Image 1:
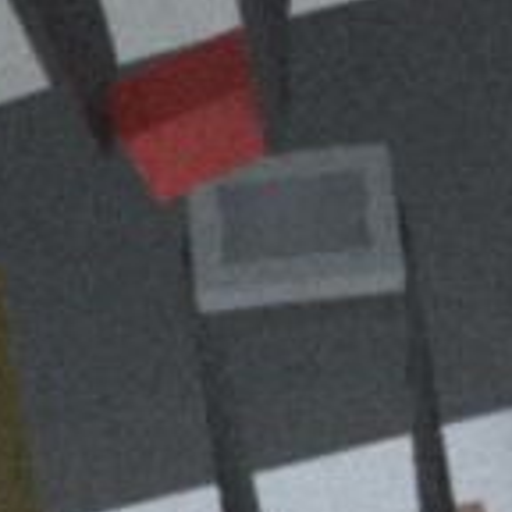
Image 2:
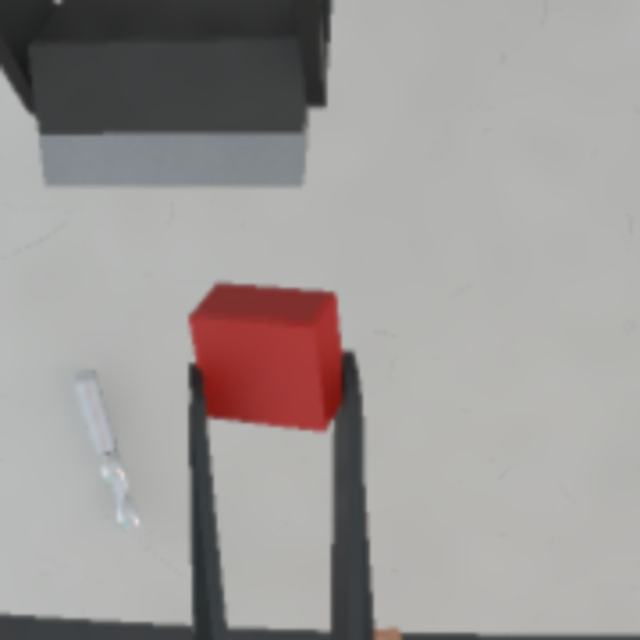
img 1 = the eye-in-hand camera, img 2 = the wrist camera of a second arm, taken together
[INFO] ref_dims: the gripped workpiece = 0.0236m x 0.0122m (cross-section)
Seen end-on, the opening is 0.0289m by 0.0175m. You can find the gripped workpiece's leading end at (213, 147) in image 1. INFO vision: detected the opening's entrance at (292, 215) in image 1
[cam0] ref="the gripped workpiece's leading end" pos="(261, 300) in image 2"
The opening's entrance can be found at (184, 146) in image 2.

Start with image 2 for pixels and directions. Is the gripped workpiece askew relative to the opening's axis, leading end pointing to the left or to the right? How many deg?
Left, 5 degrees
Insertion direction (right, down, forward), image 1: [-0.01, 0.24, 0.97]
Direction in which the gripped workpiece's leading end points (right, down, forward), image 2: [-0.07, -0.83, -0.55]
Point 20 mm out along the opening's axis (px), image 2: (190, 252)
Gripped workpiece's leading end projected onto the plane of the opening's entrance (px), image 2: (257, 146)
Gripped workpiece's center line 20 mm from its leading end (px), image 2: (275, 394)
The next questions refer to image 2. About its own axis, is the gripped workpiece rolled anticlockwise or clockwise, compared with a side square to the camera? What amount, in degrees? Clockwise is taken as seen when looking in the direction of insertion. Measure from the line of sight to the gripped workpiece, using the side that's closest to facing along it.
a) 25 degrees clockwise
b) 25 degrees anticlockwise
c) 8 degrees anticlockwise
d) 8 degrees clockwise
b
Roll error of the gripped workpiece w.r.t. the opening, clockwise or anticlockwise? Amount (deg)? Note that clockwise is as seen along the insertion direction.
Anticlockwise, 18 degrees
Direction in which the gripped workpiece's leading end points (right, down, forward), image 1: [0.09, 0.17, 0.98]
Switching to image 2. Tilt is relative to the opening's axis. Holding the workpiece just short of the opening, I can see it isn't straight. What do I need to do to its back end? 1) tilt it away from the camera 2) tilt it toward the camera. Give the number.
1
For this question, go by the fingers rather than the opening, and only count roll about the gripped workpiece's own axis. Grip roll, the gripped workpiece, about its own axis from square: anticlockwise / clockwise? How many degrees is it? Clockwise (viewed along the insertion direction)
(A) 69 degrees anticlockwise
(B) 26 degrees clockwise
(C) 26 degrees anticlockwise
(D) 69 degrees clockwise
C
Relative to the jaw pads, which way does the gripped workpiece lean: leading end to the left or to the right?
Left
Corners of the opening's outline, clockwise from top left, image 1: (215, 185), (361, 168), (372, 248), (222, 265)
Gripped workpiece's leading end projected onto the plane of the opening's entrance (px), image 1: (231, 221)
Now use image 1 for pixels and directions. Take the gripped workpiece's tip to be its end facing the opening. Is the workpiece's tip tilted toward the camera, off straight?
No.
